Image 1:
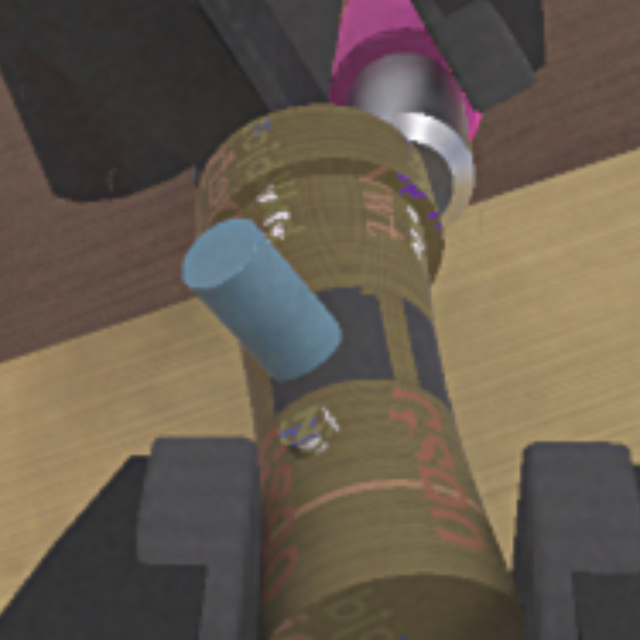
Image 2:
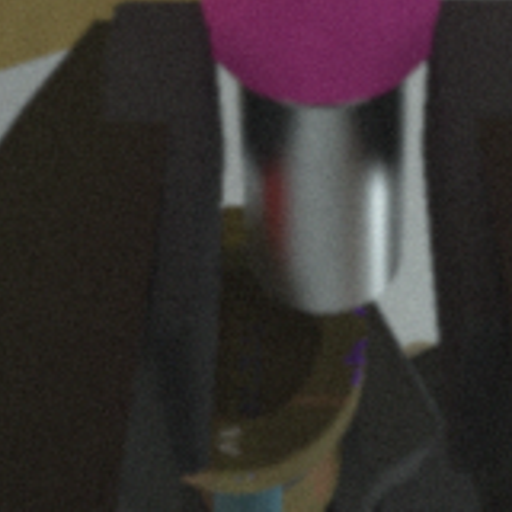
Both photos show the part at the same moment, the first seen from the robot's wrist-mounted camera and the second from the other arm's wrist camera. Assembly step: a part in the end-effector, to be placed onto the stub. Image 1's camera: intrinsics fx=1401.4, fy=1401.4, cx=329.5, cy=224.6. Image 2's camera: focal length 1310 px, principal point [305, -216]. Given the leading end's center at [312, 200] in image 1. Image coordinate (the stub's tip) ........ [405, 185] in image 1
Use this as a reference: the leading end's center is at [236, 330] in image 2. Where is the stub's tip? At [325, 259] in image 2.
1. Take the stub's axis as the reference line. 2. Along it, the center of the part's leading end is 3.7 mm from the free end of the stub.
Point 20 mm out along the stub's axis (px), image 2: [327, 400]
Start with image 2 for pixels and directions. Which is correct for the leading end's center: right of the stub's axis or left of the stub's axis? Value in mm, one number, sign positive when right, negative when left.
-7.7
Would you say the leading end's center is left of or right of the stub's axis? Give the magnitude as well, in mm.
Left, 7.7 mm
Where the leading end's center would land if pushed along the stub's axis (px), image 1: [315, 186]
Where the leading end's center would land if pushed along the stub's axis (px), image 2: [234, 302]
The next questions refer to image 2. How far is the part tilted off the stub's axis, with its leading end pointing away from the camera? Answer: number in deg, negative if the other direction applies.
-20.1
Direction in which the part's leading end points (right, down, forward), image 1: [-0.12, -0.63, 0.77]
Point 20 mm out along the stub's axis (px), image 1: [405, 269]
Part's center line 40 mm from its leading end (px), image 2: [256, 435]
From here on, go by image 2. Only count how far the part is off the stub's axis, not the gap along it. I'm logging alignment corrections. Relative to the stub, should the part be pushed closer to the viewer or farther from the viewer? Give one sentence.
It should be pushed farther from the viewer.
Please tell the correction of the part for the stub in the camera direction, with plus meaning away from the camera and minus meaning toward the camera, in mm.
+3.7 mm
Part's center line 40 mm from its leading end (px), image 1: [376, 549]
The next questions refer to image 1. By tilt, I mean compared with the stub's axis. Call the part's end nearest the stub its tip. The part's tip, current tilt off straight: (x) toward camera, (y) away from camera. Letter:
x
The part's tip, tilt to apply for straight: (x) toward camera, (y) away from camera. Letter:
y
